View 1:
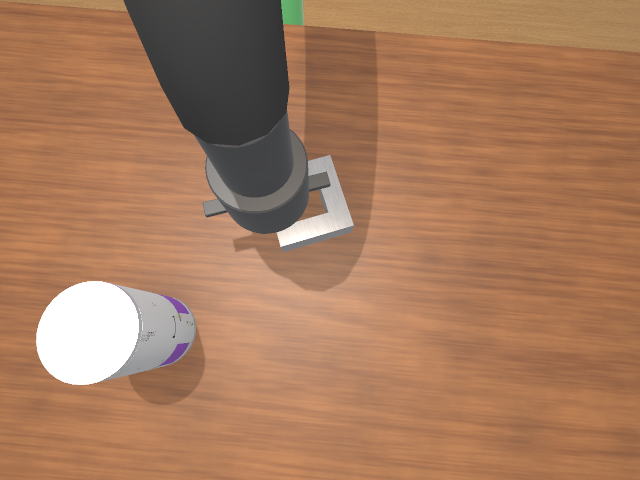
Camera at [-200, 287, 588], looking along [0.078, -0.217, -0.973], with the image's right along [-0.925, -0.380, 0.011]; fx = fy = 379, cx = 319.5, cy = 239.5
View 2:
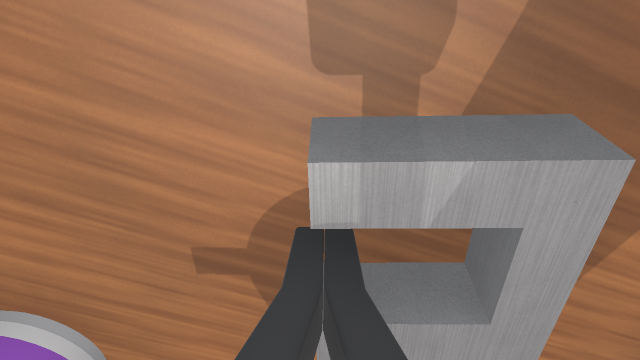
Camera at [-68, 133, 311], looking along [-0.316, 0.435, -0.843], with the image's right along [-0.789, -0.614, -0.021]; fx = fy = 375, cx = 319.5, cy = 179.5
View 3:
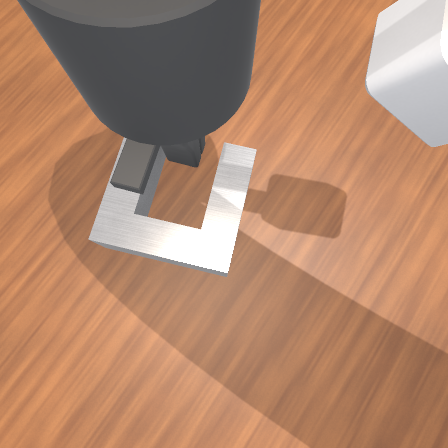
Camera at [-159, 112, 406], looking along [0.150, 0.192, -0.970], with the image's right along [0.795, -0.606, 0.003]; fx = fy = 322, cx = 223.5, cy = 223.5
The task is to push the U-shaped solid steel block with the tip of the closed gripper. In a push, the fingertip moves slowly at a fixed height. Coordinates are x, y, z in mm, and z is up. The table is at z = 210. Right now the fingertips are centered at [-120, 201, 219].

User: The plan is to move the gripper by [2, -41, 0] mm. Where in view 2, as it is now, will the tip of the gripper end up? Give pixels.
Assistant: [407, 163]

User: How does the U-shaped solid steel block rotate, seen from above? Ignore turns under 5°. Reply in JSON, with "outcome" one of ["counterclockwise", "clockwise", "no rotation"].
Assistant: {"outcome": "clockwise"}

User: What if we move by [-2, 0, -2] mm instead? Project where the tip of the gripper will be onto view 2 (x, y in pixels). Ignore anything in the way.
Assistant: [329, 249]

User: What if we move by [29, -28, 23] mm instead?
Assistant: [297, 189]

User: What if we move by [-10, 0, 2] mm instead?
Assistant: [348, 269]

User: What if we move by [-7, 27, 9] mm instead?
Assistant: [291, 324]
